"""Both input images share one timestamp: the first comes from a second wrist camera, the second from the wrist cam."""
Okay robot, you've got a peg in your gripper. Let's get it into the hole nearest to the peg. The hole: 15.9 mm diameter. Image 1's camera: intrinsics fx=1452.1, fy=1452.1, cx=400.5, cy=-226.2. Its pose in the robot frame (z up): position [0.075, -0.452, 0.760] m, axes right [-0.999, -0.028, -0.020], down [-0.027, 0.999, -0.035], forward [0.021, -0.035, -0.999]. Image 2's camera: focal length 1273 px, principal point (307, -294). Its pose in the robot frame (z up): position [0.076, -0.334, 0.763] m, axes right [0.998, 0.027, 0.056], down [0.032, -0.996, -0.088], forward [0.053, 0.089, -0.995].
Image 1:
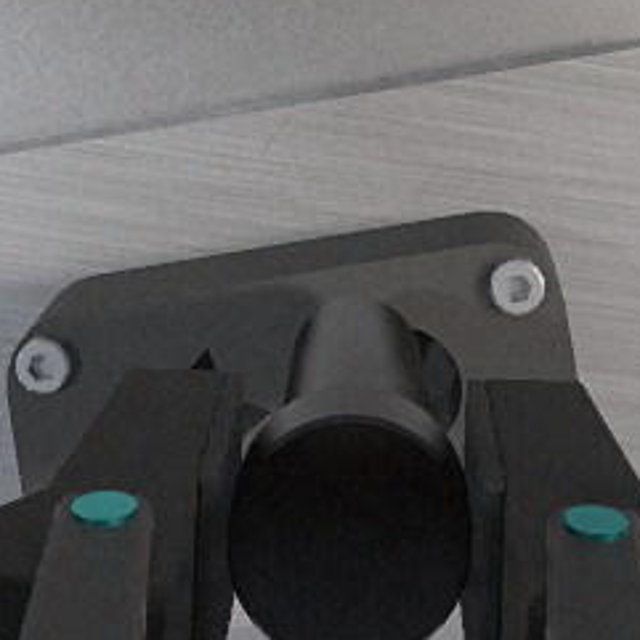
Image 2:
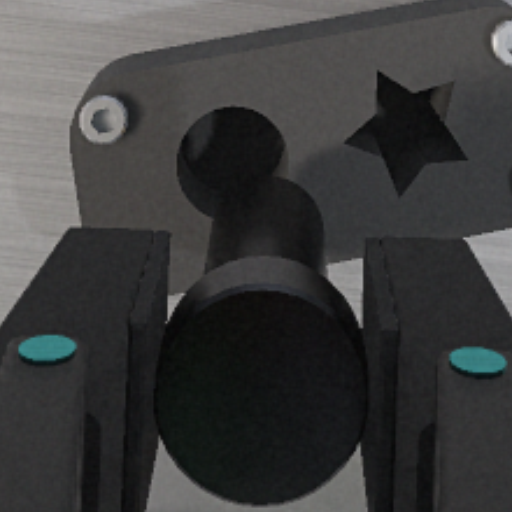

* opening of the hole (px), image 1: (398, 391)
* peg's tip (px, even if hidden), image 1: (356, 360)
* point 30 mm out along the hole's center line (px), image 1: (391, 504)
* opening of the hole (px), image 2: (232, 163)
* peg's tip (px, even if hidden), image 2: (267, 231)
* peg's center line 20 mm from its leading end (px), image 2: (265, 290)
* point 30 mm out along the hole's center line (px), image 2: (232, 232)
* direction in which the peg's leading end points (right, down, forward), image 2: [-0.02, 0.06, 1.00]
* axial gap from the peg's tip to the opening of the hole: 8.3 mm
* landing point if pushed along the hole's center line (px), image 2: (266, 212)
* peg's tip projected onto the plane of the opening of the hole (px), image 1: (359, 335)
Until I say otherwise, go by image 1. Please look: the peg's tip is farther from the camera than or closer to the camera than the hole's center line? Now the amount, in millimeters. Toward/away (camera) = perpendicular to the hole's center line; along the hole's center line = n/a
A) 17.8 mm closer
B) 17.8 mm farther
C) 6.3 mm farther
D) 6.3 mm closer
D
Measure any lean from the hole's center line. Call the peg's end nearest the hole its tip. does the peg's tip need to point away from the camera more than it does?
no
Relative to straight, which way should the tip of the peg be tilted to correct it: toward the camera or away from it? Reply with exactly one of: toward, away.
toward
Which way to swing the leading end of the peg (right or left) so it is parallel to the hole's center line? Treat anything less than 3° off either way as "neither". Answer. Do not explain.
neither
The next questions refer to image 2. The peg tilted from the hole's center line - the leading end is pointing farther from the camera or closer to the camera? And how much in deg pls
1° closer
